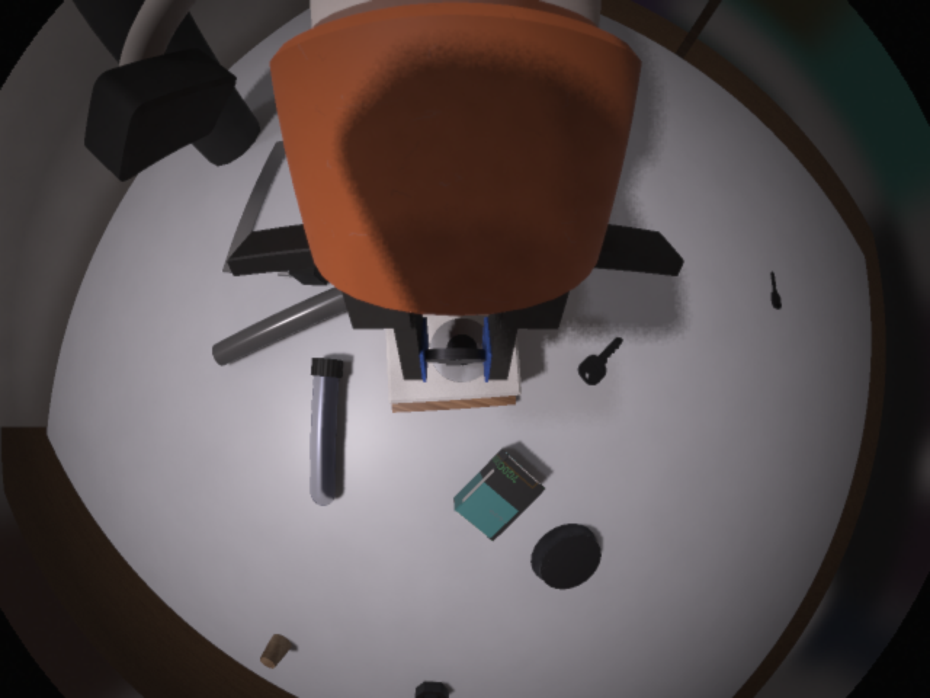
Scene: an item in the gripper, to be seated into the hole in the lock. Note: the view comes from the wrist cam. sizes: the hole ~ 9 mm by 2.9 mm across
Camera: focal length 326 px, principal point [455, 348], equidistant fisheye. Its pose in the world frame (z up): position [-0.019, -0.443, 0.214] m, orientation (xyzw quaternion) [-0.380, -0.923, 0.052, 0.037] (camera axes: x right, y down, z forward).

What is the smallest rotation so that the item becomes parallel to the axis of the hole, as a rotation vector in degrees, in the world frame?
[-1, -2, 0]

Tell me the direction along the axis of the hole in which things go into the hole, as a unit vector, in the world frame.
[0.00, 0.00, -1.00]

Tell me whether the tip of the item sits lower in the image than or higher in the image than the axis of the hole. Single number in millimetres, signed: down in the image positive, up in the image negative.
6.9

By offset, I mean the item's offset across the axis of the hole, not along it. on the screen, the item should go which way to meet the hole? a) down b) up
b

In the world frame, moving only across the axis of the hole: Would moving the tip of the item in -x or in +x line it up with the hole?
-x

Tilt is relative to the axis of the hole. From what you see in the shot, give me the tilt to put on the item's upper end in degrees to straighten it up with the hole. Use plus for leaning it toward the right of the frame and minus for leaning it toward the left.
2°

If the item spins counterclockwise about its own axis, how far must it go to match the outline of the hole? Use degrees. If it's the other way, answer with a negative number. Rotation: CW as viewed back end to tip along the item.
4

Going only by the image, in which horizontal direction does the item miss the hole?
Leftward

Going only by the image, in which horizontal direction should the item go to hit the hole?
Rightward
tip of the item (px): [456, 363]
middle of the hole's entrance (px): [462, 349]
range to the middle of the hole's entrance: 14.9 cm
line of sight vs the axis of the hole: 7°
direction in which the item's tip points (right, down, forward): [0.01, 0.11, 0.99]
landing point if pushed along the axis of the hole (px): [455, 364]
